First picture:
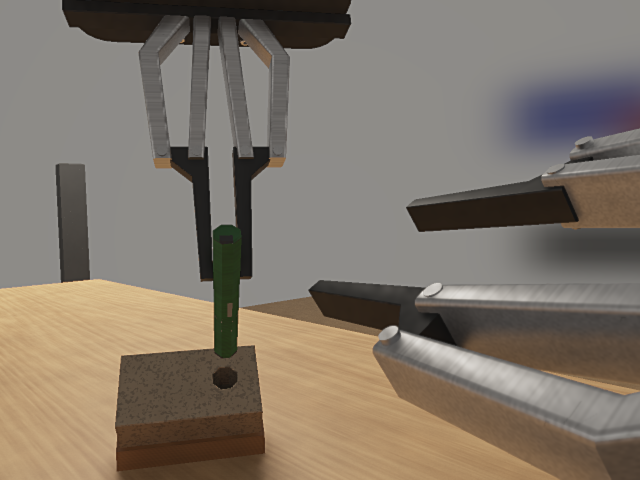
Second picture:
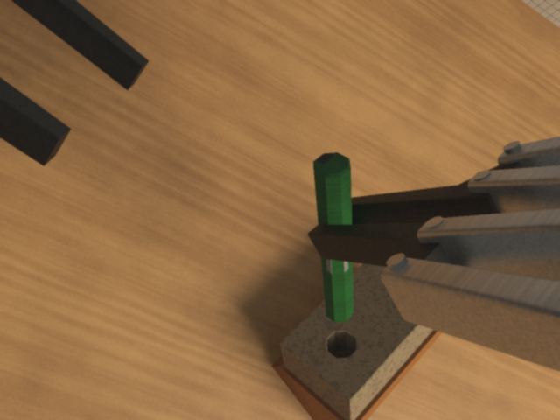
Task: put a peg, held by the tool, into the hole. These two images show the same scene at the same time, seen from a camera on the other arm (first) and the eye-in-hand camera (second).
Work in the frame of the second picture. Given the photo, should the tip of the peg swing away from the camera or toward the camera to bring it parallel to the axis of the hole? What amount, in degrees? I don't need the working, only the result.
0°
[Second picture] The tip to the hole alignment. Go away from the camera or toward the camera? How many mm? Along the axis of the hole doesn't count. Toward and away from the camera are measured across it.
0 mm
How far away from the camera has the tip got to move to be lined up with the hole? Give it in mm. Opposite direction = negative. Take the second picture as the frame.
0
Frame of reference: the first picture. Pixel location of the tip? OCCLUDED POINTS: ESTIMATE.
(225, 349)
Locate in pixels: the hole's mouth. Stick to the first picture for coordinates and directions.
(225, 377)
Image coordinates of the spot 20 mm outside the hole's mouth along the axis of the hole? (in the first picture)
(225, 356)
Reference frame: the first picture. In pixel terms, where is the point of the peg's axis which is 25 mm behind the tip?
(225, 318)
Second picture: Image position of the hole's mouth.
(341, 344)
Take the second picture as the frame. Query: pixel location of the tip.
(339, 311)
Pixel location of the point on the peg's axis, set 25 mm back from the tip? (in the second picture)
(337, 274)
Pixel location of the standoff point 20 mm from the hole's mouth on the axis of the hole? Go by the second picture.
(339, 320)
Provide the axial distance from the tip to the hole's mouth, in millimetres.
27
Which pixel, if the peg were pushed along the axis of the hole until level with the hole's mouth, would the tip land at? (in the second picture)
(341, 344)
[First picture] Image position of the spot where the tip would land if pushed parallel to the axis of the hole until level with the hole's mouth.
(225, 377)
